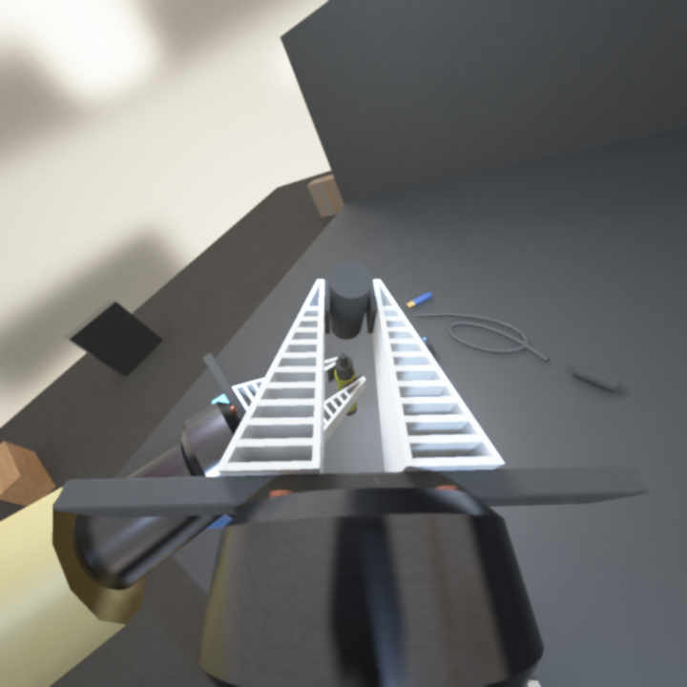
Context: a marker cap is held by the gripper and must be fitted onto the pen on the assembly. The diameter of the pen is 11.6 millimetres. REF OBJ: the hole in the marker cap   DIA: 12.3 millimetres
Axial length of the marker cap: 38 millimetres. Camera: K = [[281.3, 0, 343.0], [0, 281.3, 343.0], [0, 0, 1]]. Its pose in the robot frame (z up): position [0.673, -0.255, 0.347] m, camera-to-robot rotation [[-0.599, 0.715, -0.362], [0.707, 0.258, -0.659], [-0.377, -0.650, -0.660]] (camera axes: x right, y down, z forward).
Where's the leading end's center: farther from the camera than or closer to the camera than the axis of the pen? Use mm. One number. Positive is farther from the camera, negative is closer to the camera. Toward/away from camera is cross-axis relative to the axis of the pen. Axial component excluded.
1
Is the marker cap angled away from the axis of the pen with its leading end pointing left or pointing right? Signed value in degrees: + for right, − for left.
-4
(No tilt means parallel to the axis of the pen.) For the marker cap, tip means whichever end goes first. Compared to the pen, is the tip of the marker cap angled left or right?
Left.
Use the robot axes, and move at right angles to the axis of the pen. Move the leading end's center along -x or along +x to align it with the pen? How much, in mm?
+x, 3 mm
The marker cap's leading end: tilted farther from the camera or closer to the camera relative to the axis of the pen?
Farther
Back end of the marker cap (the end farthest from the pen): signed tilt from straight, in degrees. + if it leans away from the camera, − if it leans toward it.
-9°
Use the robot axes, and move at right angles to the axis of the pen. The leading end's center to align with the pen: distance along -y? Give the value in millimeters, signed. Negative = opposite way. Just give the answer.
2
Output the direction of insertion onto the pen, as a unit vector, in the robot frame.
[0.00, -0.41, -0.91]
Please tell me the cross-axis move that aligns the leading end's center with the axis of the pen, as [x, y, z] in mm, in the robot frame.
[2.6, -1.7, 0.8]
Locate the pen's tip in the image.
(343, 355)
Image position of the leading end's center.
(346, 325)
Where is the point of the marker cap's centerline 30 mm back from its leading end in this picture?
(349, 292)
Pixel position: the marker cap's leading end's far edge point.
(344, 311)
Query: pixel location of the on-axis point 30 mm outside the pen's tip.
(339, 327)
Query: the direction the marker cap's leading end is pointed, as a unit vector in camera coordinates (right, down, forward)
[-0.03, 0.35, 0.94]
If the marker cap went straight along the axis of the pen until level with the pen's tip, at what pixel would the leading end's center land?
(348, 354)
